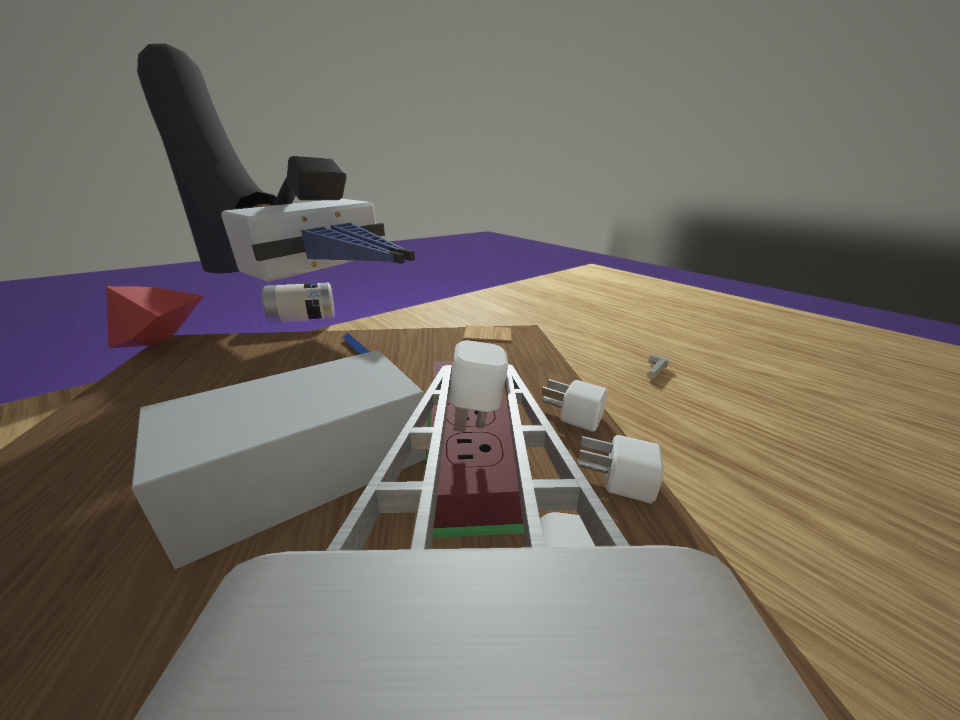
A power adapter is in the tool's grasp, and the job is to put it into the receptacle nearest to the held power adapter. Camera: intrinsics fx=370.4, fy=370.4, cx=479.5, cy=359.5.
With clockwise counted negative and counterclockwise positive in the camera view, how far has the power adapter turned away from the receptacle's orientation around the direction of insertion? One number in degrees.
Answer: -5°
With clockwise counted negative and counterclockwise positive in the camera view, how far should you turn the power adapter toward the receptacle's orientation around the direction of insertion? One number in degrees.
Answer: +5°
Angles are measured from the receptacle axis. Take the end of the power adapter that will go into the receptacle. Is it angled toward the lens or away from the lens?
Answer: Toward the lens
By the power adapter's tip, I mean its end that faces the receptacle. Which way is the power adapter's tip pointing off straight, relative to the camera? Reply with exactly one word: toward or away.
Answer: toward
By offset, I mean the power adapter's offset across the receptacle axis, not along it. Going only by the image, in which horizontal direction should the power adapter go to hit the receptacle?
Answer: Rightward
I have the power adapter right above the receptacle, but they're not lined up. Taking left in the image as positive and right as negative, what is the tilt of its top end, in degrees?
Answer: -7°
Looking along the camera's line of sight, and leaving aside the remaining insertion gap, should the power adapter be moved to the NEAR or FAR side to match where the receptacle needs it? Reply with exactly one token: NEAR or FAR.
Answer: NEAR
